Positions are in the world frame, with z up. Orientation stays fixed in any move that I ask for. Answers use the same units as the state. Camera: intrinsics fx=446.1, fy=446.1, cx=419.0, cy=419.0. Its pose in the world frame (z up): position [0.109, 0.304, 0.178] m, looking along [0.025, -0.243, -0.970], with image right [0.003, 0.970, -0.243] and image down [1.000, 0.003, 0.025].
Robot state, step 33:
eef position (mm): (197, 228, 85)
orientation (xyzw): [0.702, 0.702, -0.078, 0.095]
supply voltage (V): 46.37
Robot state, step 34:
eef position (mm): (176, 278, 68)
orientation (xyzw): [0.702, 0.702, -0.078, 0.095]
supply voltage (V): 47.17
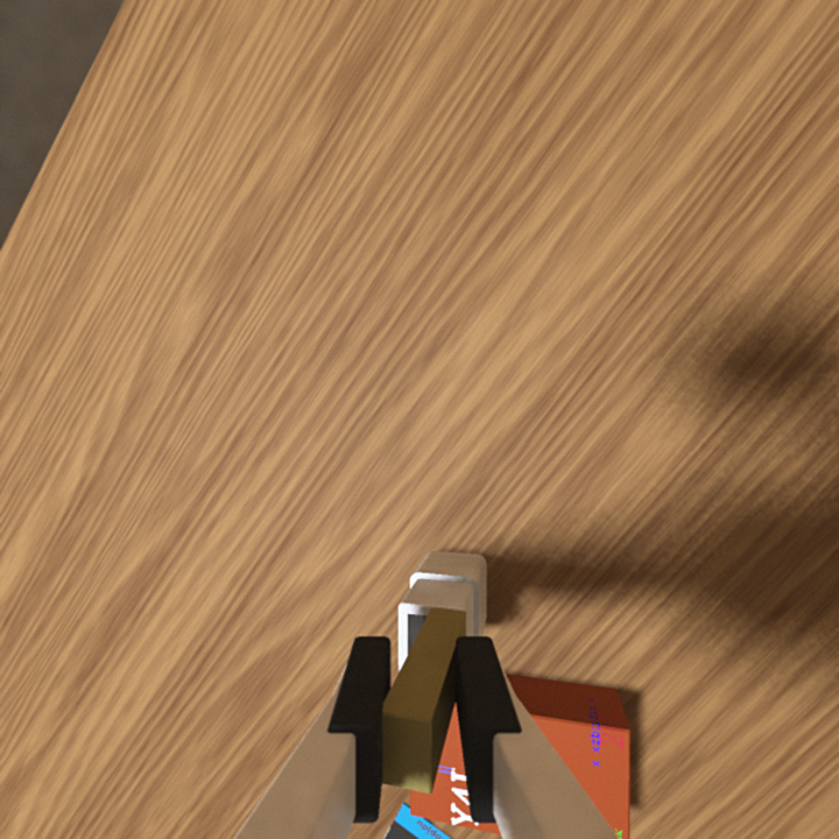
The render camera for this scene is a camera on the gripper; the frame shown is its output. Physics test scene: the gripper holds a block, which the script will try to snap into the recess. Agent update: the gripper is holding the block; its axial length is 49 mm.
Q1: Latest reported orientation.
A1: [0.702, 0.702, -0.078, 0.095]
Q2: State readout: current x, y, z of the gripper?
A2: (176, 278, 68)
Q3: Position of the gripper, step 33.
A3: (197, 228, 85)
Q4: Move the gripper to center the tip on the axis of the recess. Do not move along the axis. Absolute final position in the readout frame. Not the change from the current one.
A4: (181, 272, 68)
